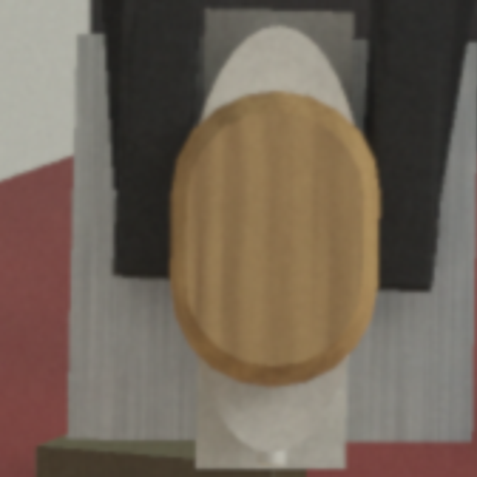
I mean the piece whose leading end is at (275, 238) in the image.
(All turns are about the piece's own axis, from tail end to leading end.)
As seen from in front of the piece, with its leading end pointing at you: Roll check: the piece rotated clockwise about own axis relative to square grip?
No
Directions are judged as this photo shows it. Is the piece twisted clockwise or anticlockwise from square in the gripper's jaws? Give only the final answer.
Anticlockwise
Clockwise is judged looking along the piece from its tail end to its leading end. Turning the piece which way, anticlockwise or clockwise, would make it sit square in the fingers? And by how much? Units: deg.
2° anticlockwise
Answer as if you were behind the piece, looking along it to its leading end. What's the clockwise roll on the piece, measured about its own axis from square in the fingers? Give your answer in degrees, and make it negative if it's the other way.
2
